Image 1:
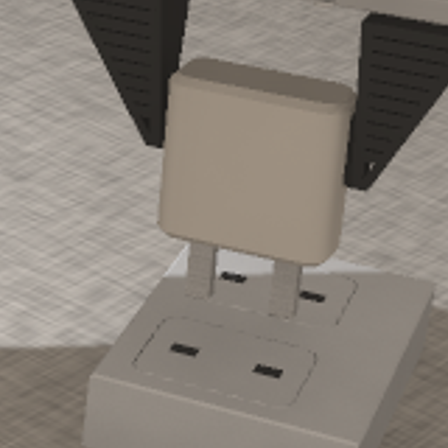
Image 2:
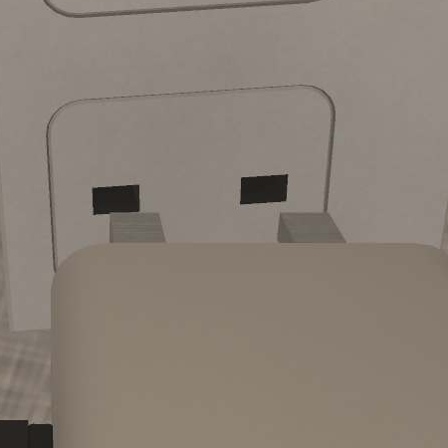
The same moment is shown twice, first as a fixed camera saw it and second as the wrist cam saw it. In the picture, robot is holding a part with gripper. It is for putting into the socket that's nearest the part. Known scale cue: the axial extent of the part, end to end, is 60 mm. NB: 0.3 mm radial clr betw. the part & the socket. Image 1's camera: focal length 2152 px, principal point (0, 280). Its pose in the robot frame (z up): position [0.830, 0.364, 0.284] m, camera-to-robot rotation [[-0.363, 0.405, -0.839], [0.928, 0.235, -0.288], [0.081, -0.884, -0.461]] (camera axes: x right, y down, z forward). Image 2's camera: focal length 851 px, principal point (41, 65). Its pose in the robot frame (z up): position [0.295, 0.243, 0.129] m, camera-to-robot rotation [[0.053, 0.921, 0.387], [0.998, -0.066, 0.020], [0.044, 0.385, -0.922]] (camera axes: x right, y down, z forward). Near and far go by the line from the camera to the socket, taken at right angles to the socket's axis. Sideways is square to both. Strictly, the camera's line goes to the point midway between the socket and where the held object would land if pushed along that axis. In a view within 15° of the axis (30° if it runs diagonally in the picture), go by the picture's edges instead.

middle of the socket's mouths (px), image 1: (226, 360)
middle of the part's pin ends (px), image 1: (240, 305)
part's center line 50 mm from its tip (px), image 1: (260, 119)
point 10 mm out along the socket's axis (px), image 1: (231, 325)
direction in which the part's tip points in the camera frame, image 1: [-0.05, 0.90, 0.43]
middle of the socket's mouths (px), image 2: (190, 194)
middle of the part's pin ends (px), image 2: (217, 223)
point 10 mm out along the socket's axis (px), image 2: (205, 232)
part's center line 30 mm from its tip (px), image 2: (276, 387)
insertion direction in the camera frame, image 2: [-0.04, -0.38, 0.92]
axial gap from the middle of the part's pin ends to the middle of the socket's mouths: 14.0 mm
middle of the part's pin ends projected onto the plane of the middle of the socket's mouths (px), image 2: (194, 170)
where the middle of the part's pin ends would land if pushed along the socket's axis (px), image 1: (232, 354)
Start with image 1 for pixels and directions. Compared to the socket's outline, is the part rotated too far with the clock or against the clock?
with
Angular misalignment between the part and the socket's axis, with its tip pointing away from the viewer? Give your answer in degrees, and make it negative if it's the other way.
-2
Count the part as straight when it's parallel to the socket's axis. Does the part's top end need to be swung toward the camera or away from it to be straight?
The top end needs to be swung toward the camera.
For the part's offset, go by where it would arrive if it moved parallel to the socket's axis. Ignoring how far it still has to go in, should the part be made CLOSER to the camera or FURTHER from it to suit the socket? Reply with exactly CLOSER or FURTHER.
CLOSER
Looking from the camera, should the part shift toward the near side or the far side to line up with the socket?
Near side
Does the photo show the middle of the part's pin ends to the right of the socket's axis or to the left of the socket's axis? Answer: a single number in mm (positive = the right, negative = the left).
1.5
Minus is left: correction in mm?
-1.5 mm
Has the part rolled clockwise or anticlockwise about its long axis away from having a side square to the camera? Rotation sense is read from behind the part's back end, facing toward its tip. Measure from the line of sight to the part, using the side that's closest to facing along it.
clockwise
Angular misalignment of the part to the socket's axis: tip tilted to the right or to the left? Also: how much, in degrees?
right, 2°
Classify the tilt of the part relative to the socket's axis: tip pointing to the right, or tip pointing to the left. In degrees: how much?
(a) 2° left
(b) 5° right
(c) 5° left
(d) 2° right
d
